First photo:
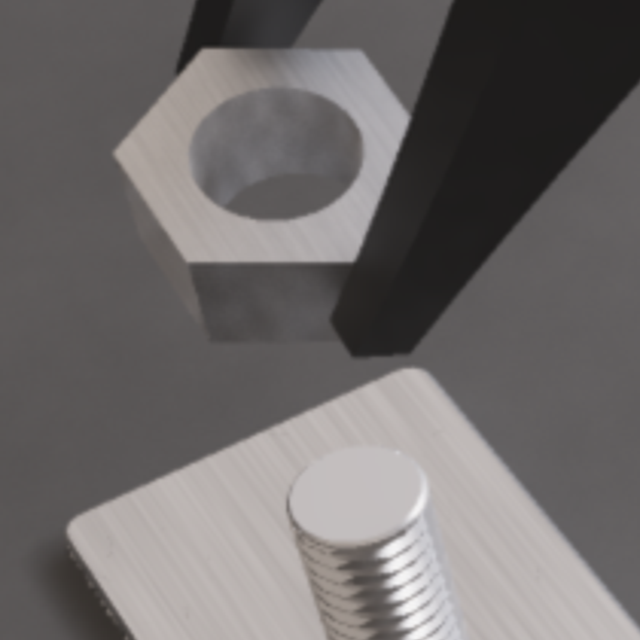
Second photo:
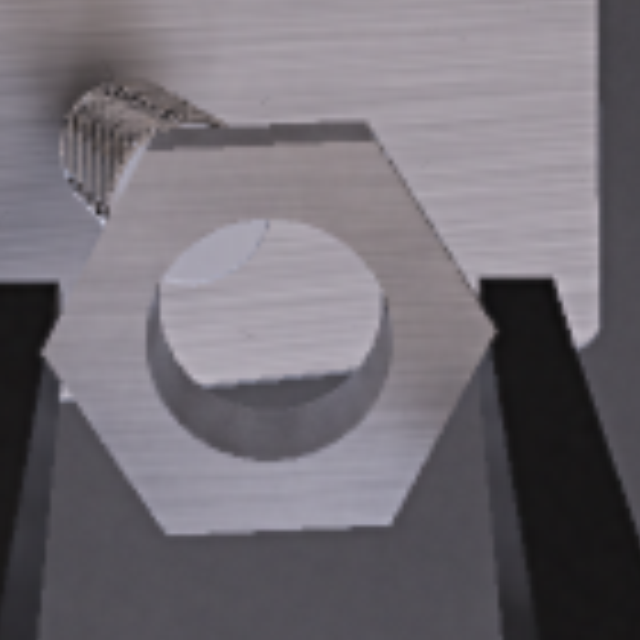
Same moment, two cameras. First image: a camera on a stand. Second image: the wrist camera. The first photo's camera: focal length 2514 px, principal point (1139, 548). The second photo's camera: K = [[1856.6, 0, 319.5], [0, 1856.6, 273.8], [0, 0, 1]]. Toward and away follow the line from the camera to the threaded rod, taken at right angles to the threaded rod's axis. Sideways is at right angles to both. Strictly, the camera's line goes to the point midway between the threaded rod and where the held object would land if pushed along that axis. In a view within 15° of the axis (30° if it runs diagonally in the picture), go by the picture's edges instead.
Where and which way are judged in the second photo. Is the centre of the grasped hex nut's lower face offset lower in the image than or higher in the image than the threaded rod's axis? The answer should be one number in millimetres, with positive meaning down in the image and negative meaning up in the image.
1.3

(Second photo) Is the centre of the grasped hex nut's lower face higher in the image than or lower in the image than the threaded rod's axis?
lower

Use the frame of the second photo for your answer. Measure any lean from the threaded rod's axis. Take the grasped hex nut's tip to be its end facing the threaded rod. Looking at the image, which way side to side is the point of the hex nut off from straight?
Right
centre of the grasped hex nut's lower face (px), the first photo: (295, 237)
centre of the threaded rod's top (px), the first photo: (356, 492)
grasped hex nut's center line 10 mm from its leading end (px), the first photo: (284, 188)
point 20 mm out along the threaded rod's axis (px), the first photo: (327, 393)
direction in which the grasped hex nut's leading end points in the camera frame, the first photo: [-0.16, 0.49, 0.86]
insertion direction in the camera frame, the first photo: [-0.04, 0.65, 0.76]
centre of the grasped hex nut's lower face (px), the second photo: (270, 301)
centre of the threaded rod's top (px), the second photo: (193, 203)
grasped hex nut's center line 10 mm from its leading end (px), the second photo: (269, 324)
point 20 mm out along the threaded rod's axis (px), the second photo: (227, 232)
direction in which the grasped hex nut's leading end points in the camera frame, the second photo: [-0.02, -0.18, 0.98]
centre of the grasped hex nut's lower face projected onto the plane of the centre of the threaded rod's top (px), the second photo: (178, 215)
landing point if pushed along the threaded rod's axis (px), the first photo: (370, 496)

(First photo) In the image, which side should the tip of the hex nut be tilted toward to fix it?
Right

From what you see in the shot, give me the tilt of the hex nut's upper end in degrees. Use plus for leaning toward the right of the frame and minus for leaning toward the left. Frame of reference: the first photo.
2°
